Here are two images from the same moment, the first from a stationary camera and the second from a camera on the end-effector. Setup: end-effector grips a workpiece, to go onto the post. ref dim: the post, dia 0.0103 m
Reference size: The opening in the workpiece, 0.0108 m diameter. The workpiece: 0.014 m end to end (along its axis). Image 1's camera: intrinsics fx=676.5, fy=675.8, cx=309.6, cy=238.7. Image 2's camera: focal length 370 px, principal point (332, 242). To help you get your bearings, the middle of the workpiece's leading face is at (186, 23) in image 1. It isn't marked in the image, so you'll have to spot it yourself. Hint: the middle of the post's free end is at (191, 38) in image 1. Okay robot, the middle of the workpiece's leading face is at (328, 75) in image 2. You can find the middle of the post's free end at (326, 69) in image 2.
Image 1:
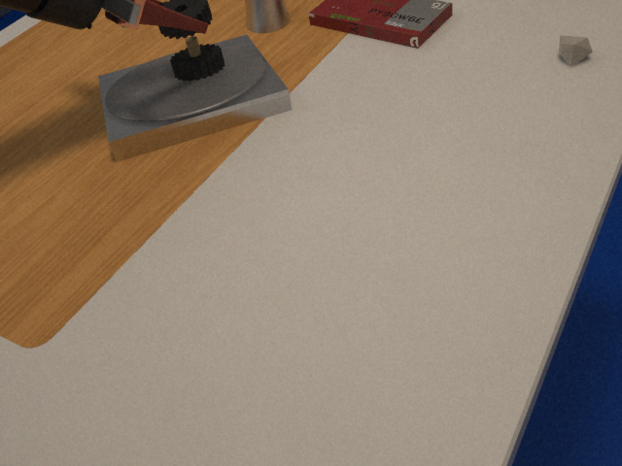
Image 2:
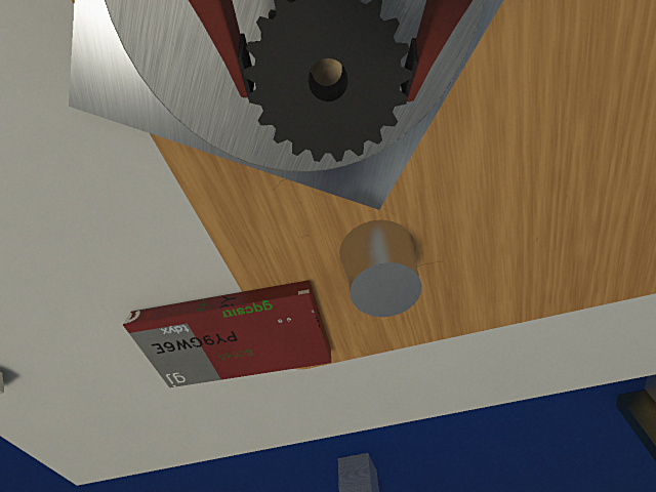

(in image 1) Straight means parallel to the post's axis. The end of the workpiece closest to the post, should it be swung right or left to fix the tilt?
It should be swung left.
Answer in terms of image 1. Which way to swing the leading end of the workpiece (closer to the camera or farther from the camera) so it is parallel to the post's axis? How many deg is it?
11° closer
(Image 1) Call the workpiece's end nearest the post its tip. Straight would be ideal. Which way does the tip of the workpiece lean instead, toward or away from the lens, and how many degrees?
Away from the lens, 11°
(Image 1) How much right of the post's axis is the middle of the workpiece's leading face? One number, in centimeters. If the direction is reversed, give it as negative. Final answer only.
0.0
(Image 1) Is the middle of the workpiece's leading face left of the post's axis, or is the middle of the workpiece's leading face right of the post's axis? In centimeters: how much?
0.0 cm
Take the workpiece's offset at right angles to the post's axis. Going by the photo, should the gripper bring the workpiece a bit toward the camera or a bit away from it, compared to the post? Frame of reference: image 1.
A bit away from the camera, 2 mm.
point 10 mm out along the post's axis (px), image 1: (187, 27)
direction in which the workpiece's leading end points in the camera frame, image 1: [0.17, 0.65, 0.74]
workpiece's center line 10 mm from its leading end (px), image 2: (328, 79)
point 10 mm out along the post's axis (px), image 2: (331, 77)
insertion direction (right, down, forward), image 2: [-0.15, -0.60, 0.79]
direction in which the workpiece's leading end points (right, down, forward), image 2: [-0.01, -0.49, 0.87]
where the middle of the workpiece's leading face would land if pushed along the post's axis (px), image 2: (322, 65)
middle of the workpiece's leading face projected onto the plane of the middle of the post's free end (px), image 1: (190, 39)
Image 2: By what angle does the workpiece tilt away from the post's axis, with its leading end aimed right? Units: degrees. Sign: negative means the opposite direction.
+8
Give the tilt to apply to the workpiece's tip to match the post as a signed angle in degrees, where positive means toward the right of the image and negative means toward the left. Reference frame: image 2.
-8°
